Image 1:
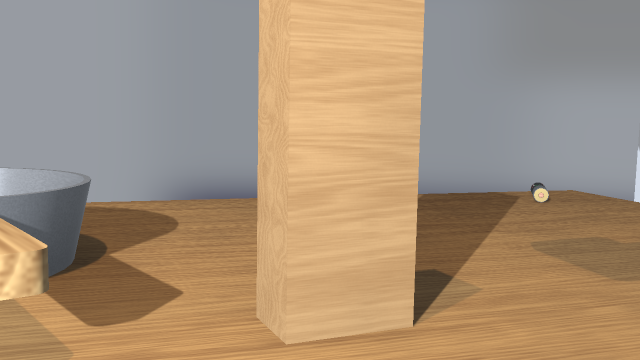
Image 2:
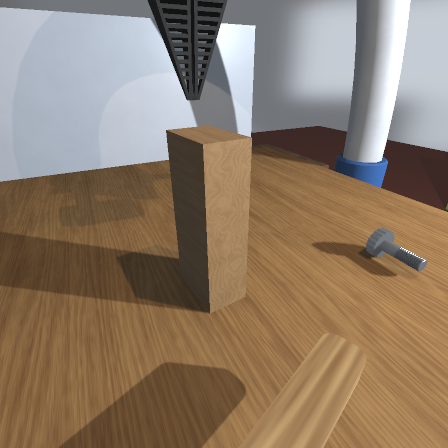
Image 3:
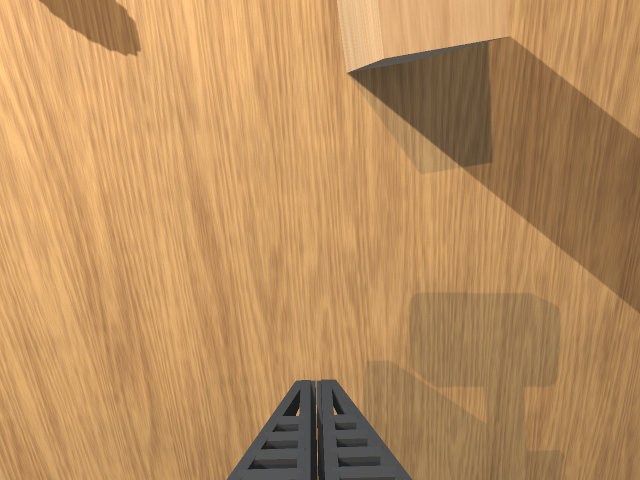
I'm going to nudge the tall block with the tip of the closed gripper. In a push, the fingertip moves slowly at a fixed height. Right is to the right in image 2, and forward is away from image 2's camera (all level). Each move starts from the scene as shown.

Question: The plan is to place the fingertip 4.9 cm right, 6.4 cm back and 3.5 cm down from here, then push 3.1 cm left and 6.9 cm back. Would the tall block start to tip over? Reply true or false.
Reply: true

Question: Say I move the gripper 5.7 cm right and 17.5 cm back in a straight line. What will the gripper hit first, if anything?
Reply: Nothing
